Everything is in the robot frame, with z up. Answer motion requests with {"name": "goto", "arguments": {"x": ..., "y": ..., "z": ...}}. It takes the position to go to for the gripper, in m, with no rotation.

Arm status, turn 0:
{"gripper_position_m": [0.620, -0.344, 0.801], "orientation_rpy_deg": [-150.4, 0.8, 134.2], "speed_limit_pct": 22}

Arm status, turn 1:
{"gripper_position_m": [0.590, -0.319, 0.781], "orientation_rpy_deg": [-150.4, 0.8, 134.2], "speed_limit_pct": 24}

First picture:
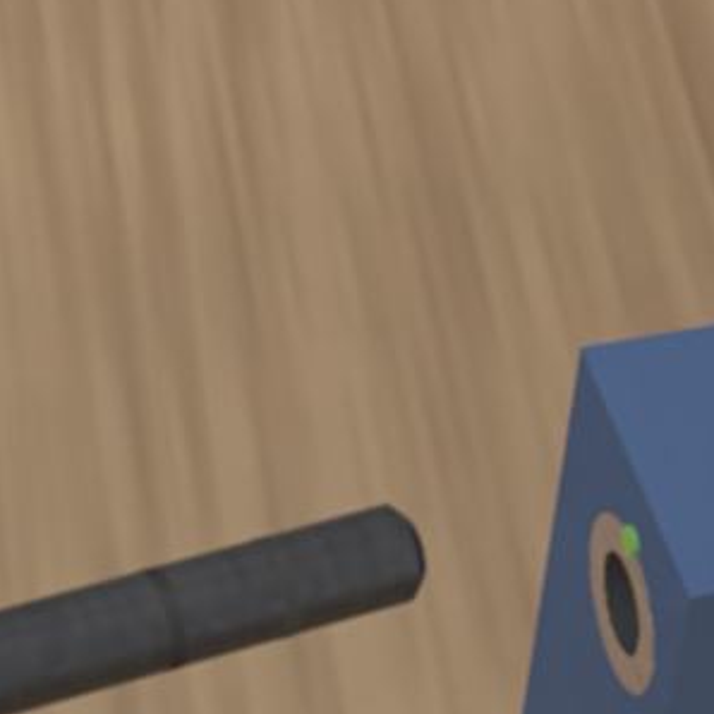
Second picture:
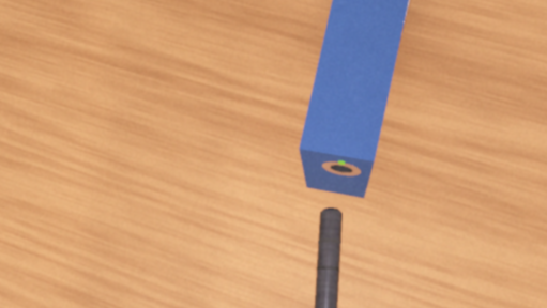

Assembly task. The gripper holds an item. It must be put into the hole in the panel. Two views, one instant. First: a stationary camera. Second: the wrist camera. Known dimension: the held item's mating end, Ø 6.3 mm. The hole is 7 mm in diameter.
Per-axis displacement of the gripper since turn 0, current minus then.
[-0.030, 0.025, -0.020]
